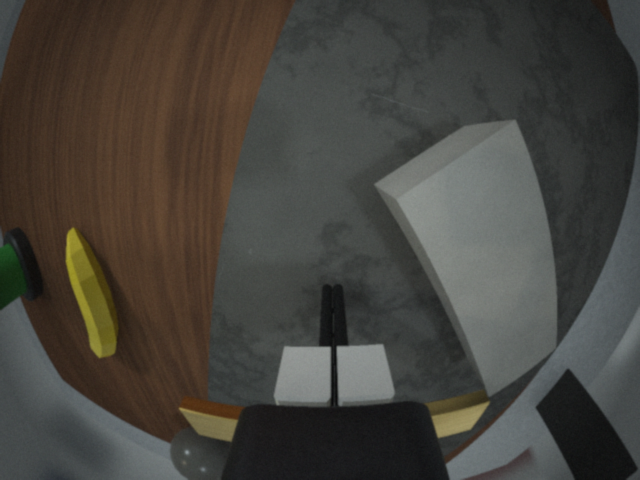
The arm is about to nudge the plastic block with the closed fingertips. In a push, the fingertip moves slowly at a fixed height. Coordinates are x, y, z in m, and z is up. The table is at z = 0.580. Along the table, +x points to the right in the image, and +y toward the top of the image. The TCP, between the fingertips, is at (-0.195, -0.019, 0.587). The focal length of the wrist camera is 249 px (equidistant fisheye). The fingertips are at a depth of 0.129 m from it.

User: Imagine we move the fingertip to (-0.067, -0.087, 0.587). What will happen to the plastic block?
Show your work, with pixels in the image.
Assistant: The push goes from (332, 301) to (490, 363).
In the image, it goes mostly right.
The center of mass is at (493, 283). Projected to the push's height, it's at (481, 272).
The push's line passes below the center of mass.
Pushing right, below the center of mass, turns it counterclockwise.
Answer: It slides, and turns counterclockwise by about 10° (seen from above).
